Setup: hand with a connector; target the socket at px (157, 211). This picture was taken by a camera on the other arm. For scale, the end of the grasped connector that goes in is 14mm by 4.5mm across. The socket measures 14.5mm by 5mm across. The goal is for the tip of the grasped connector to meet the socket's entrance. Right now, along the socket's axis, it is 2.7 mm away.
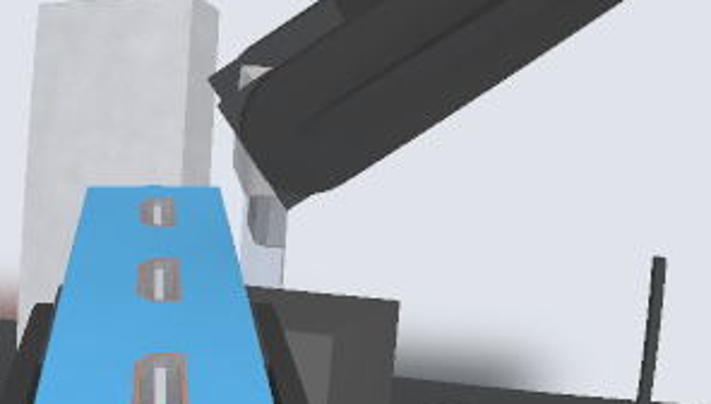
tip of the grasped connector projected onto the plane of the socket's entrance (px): (262, 248)
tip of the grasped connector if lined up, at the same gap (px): (157, 198)
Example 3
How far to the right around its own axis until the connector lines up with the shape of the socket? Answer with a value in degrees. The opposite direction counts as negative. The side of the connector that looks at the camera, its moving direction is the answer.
0.0
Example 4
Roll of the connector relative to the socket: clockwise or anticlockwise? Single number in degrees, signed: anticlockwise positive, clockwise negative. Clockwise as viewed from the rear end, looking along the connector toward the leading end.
0.0
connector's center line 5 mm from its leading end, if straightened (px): (264, 205)
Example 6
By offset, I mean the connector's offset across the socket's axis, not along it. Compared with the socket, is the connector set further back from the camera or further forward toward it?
Further forward
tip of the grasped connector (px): (263, 234)
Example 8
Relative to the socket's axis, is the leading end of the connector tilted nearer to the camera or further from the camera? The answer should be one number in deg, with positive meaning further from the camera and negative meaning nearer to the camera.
-2.8
